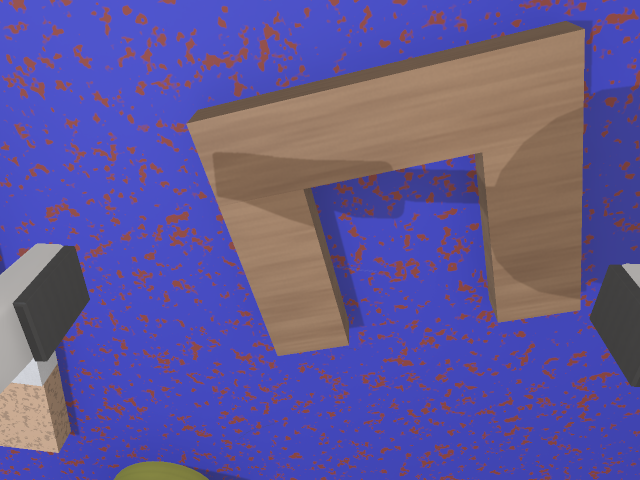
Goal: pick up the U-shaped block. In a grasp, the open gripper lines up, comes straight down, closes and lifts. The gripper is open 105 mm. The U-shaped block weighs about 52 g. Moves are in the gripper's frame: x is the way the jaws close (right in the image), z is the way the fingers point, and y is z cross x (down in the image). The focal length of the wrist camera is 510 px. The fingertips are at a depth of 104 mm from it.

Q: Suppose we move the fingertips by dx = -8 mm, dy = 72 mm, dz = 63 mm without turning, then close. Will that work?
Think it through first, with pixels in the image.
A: Open fingertips: (178, 328) and (451, 339)
Their height above the table: 6 mm
Way in: clear.
The fingers overlap it by 7 mm from their tips.
Width at the pads: 29 mm
Once gripped, the pads press on it about 10° from head-on.
Weight: about 52 g
Center of mass: (395, 195), 66 mm horizontally from the middle of where it's gripped
The pads can hold that.
Answer: Yes.

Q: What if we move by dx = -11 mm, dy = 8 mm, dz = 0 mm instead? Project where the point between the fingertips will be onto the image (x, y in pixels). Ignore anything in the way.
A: (282, 309)

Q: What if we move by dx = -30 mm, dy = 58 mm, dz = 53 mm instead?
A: (249, 322)

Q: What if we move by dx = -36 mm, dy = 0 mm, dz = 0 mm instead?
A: (160, 275)

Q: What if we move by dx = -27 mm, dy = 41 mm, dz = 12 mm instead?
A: (230, 376)

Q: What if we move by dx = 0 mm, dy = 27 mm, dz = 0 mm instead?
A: (333, 377)

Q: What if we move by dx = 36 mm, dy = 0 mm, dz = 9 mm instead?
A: (501, 264)

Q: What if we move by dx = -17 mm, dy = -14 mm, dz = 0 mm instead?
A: (250, 221)
